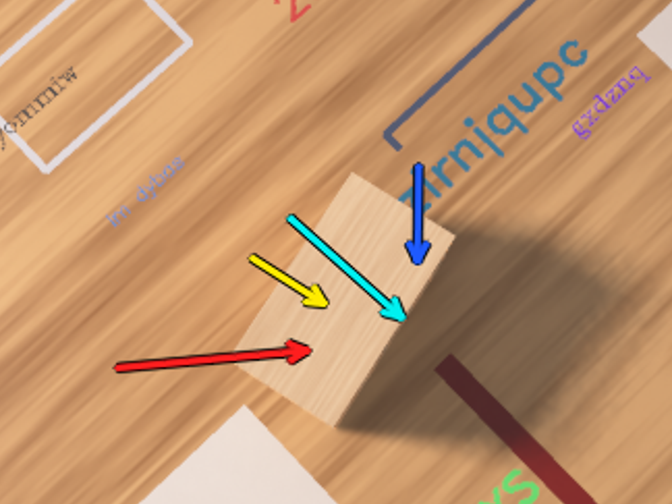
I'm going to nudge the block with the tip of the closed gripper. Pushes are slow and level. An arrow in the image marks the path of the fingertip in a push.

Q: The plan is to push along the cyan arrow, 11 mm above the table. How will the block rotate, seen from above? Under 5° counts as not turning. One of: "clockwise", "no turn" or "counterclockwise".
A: clockwise
